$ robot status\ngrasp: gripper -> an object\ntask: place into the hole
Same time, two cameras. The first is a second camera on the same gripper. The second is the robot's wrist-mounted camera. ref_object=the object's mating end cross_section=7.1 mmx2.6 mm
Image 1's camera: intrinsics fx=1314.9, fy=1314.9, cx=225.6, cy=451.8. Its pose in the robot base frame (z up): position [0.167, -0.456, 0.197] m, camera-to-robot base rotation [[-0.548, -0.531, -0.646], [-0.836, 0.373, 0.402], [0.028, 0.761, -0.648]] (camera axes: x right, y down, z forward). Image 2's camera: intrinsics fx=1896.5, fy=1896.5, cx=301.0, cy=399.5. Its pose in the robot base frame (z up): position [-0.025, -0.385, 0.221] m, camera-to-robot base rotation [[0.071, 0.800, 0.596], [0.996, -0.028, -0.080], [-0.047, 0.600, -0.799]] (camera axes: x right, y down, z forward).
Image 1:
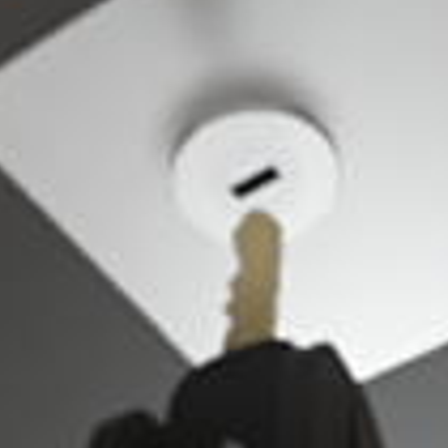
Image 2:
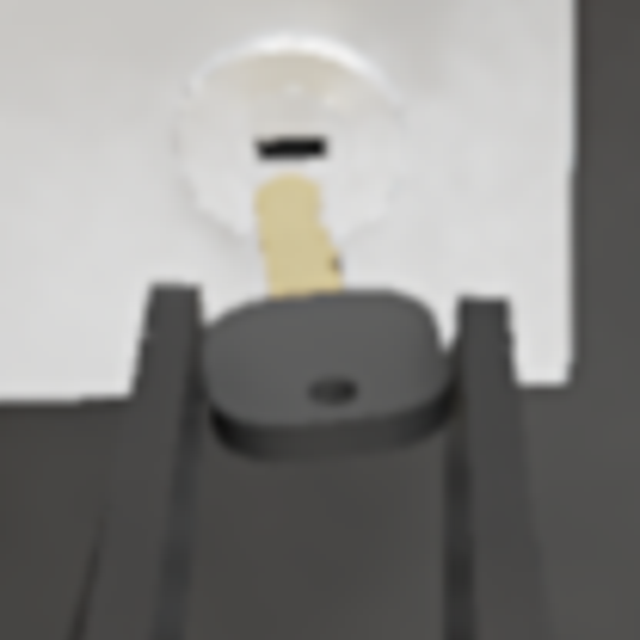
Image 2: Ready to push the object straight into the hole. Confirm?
Not yet. Tilt the object's back end 8° left and 4° away from the camera, pivoting on its leading end. Then push it straight in.
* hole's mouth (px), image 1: (255, 182)
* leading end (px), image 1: (258, 214)
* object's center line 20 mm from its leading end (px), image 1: (247, 332)
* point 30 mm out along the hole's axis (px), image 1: (266, 337)
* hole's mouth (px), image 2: (291, 149)
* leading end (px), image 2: (286, 185)
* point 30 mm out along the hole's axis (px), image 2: (273, 318)
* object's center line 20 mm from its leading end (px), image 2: (308, 288)
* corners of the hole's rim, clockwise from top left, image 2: (252, 137), (327, 134), (329, 160), (255, 163)
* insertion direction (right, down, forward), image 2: [0.05, -0.60, 0.80]
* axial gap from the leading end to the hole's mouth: 6.9 mm
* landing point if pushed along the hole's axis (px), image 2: (290, 150)
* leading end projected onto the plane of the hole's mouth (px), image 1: (255, 181)
